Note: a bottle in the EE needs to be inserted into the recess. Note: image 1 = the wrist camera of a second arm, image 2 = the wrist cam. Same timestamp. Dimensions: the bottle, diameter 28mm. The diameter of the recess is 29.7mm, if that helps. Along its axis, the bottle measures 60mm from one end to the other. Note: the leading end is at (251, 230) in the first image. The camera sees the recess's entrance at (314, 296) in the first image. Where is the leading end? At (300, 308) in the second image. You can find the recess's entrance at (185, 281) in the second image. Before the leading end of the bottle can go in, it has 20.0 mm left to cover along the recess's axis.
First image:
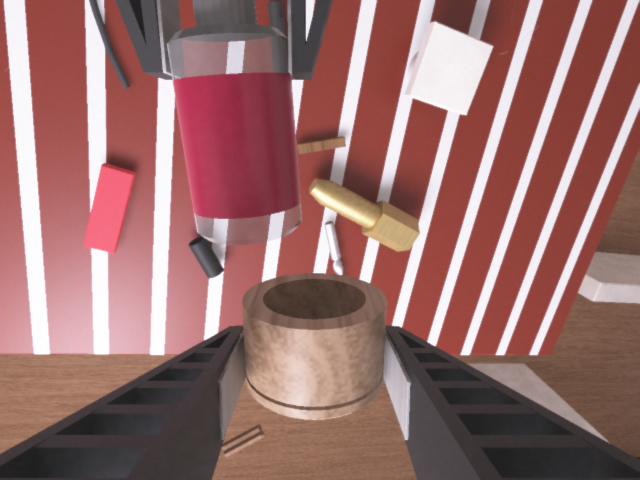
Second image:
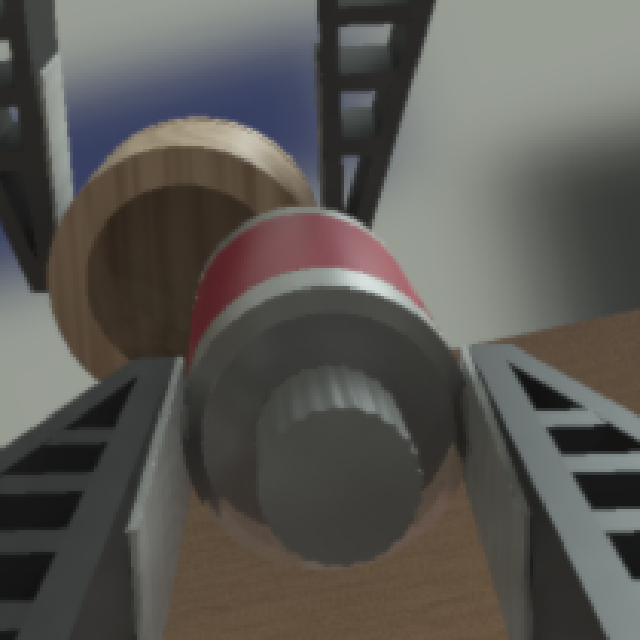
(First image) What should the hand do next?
Tilt the bottle's back end 4 degrees to the right and 3 degrees further from the camera, pivoting on its leading end. Shift the bottle 17.3 mm to the right. Then push it straight in.
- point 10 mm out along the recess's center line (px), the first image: (314, 263)
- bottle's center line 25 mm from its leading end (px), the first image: (239, 135)
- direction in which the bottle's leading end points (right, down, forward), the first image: [0.06, 0.94, 0.33]
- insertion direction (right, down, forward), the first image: [0.00, 0.96, 0.27]
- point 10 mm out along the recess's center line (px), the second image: (179, 302)
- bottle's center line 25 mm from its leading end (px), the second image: (313, 364)
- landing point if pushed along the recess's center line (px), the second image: (300, 265)
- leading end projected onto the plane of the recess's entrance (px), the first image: (253, 299)
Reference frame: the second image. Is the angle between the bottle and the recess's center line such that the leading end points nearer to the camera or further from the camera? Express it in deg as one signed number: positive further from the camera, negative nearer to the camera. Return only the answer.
4
